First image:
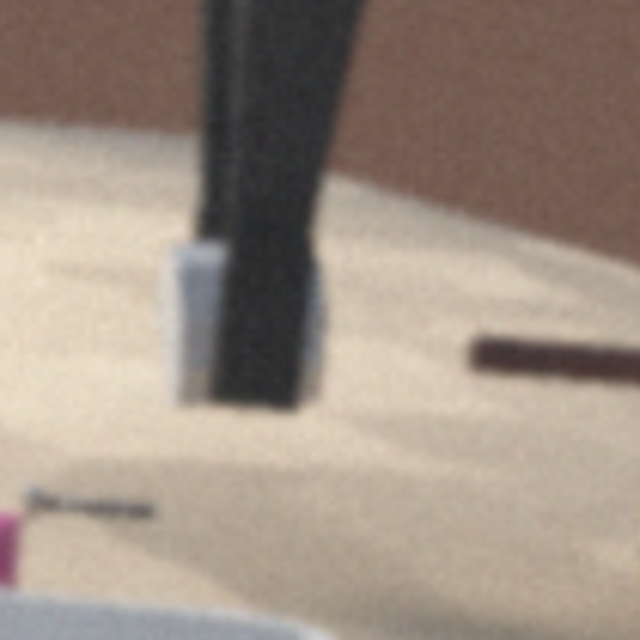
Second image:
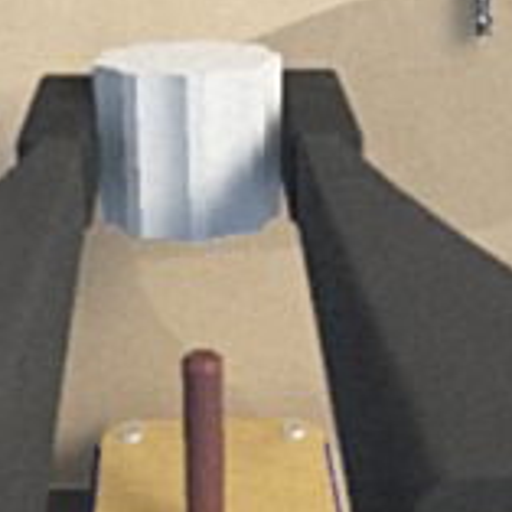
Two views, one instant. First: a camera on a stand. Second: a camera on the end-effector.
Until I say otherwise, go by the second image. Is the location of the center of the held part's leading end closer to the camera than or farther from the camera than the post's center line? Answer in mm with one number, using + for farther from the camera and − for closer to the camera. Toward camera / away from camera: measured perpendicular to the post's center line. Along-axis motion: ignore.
-3

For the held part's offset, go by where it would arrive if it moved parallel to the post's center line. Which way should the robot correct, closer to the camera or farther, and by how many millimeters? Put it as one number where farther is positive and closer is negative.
+3 mm

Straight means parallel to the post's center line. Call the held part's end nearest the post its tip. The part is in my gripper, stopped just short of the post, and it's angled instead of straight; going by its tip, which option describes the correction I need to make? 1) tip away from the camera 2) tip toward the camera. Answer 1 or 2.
1

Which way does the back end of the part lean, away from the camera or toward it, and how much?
Away from the camera, 6 degrees.
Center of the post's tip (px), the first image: (469, 353)
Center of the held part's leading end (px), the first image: (314, 324)
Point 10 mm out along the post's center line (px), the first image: (406, 347)
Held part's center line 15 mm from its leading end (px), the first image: (217, 326)
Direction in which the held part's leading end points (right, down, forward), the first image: [0.99, -0.02, 0.10]
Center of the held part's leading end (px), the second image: (190, 213)
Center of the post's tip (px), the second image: (202, 355)
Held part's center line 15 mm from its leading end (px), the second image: (187, 109)
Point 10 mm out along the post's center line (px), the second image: (201, 298)
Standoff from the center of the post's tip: 25 mm
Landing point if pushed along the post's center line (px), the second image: (193, 364)
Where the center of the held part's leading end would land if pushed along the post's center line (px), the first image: (473, 338)

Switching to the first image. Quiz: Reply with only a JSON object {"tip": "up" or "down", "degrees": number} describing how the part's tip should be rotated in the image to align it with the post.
{"tip": "down", "degrees": 6}

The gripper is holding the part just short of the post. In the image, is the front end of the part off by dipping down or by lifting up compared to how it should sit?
up
